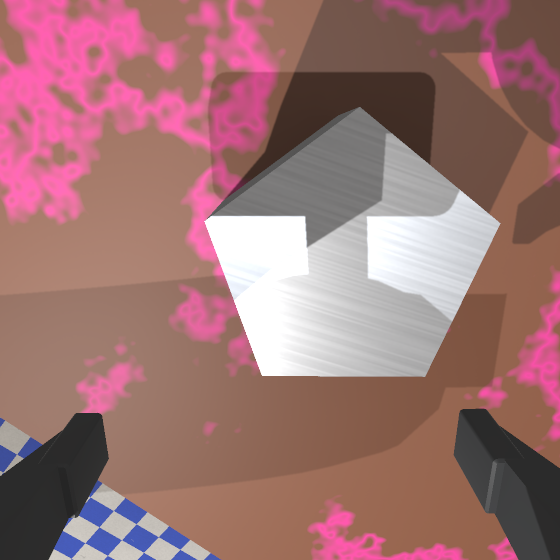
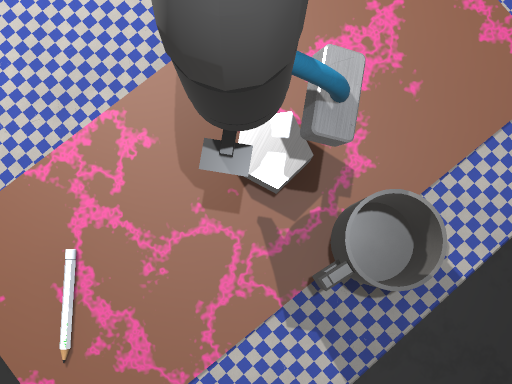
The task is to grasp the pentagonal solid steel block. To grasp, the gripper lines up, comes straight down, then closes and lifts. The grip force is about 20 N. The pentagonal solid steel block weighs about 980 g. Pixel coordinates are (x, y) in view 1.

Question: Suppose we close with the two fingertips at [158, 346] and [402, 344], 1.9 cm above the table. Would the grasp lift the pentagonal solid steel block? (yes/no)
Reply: no
